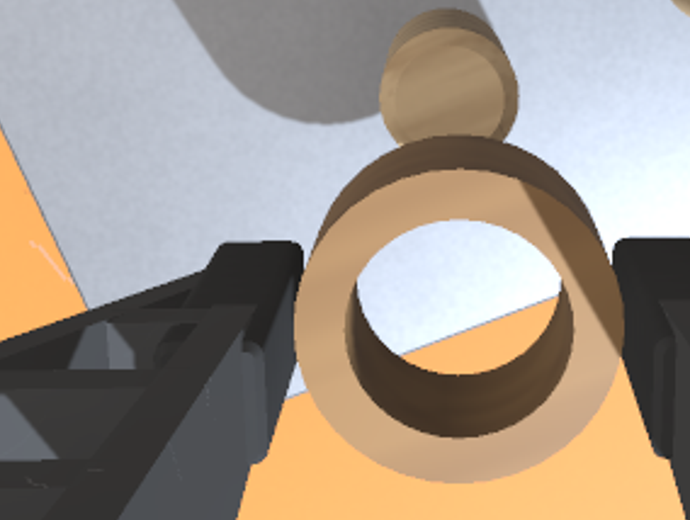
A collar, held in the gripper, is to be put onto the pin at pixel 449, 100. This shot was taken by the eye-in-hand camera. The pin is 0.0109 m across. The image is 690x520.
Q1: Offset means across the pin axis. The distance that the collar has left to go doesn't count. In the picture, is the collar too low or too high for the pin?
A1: It's too low in the picture.
